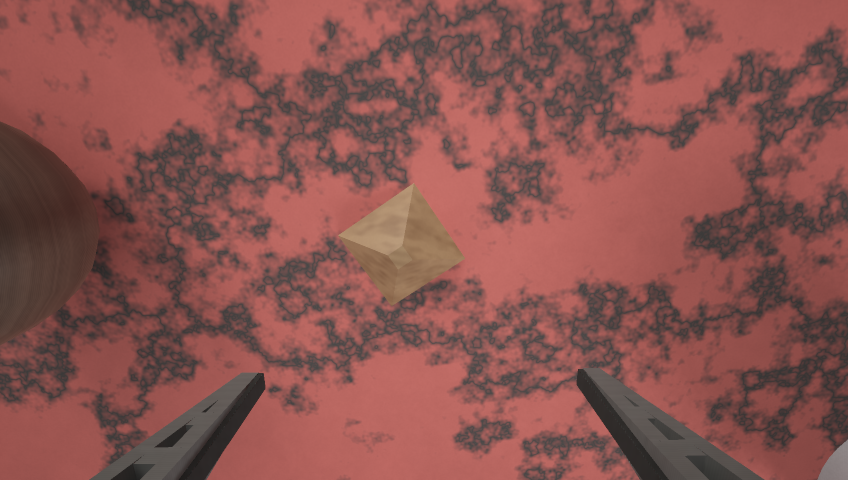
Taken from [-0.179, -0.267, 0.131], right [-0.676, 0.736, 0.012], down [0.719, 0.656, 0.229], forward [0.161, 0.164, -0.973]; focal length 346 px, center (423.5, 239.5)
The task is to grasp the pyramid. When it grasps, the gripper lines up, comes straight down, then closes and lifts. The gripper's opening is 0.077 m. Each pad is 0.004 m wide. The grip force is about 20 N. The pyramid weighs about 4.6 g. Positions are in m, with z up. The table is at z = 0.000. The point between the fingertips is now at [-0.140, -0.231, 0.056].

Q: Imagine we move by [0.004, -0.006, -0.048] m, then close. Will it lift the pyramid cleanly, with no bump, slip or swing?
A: No

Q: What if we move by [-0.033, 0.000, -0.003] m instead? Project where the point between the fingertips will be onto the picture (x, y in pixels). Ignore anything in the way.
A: [514, 280]

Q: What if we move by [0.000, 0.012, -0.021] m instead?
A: [449, 360]

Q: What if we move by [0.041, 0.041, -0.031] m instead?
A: [429, 462]
